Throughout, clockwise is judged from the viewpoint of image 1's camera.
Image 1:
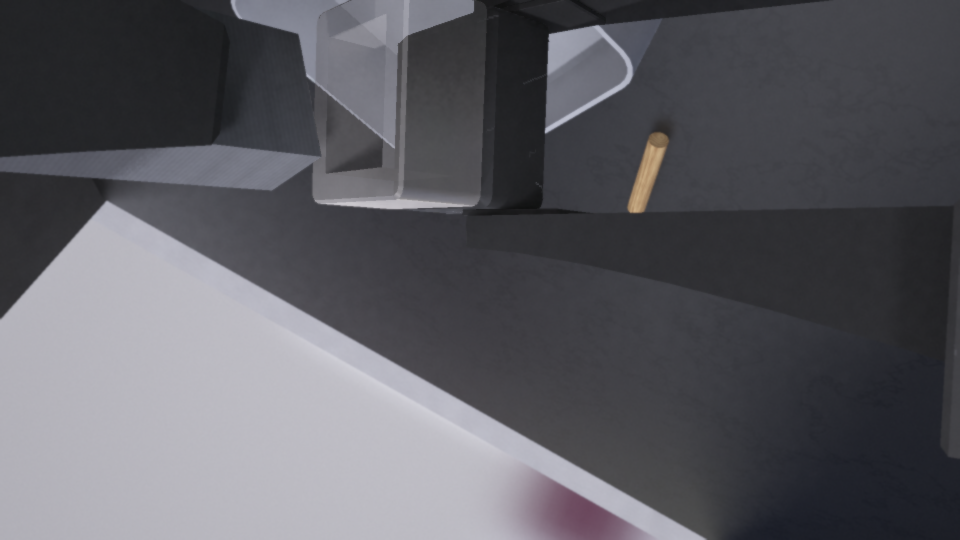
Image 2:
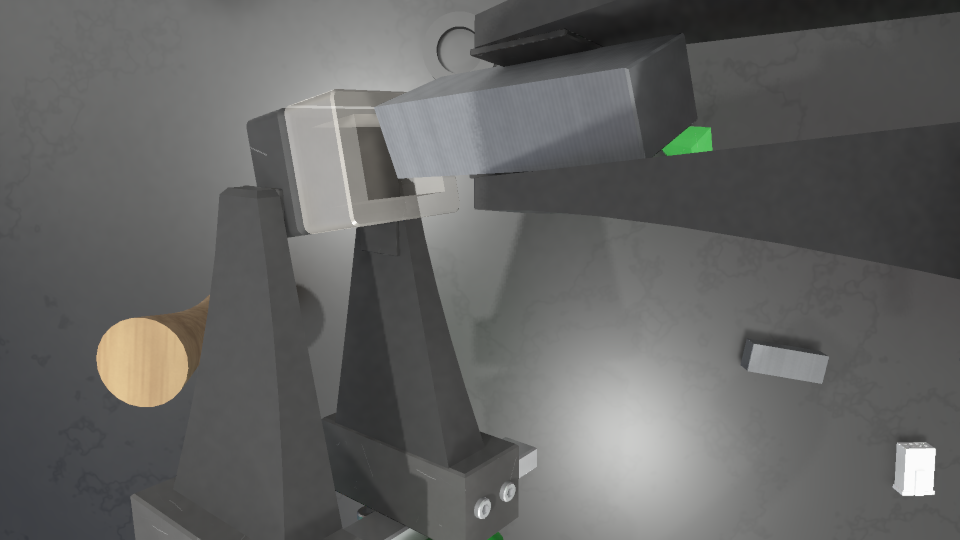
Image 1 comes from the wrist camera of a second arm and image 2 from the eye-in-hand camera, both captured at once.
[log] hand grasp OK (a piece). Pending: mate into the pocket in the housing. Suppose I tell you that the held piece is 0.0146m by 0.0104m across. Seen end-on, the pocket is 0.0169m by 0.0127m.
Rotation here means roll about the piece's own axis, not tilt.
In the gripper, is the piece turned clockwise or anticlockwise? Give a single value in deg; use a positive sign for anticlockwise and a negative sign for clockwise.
26
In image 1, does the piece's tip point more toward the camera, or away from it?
away
